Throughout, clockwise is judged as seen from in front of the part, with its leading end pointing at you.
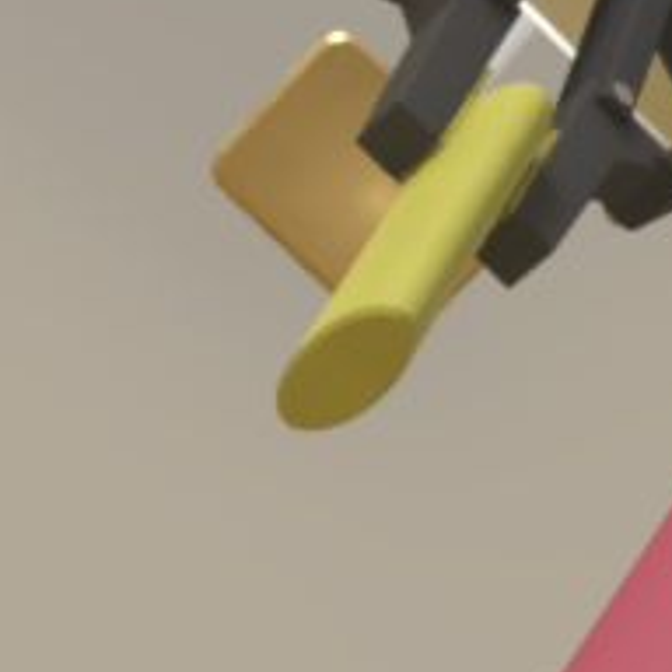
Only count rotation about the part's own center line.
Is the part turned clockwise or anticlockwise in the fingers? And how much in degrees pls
anticlockwise, 1.2°
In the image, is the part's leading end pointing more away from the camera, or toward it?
toward
